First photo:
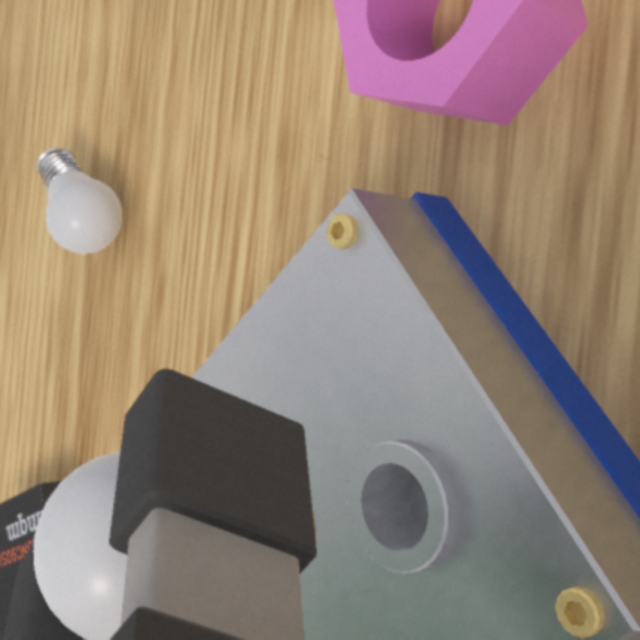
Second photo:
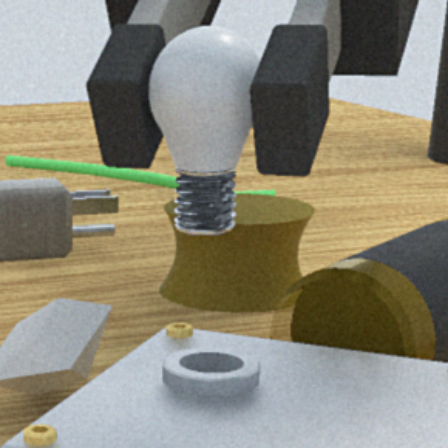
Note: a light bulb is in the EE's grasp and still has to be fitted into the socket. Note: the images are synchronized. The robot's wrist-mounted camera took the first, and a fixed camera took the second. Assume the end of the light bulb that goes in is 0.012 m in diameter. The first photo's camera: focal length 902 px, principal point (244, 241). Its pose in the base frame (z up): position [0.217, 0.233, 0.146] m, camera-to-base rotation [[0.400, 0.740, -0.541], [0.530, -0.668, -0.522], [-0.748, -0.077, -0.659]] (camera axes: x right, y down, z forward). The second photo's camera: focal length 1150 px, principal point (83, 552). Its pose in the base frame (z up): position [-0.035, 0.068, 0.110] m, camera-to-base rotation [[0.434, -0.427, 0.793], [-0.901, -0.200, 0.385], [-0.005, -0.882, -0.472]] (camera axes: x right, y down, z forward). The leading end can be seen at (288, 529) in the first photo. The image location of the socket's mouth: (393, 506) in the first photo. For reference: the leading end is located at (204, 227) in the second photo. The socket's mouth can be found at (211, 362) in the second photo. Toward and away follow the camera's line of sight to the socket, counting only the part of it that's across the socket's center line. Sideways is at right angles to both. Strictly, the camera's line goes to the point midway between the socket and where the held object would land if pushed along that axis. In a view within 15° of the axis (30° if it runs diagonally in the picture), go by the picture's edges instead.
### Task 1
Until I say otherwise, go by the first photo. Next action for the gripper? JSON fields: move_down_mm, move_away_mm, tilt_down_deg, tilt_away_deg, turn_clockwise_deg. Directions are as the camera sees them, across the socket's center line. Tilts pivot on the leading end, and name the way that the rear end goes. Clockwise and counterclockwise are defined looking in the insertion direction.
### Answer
{"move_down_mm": -0.4, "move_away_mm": 3.8, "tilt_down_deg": 3, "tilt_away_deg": -1, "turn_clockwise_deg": 0}
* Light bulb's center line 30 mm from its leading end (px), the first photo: (95, 549)
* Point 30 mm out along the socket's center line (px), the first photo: (251, 532)
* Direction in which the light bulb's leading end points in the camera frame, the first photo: [0.76, 0.13, 0.63]
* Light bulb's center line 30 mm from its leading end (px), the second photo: (207, 63)
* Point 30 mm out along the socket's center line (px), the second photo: (218, 213)
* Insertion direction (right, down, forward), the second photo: [0.01, 0.88, 0.47]
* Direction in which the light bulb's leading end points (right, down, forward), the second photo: [0.04, 0.86, 0.51]
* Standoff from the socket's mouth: 26.7 mm
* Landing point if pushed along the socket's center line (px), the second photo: (199, 357)
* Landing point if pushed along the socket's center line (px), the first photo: (412, 505)

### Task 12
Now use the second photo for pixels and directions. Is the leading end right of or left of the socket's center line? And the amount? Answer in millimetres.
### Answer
Left, 2.6 mm

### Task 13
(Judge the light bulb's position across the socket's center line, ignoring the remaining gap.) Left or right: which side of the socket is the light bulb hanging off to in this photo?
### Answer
left
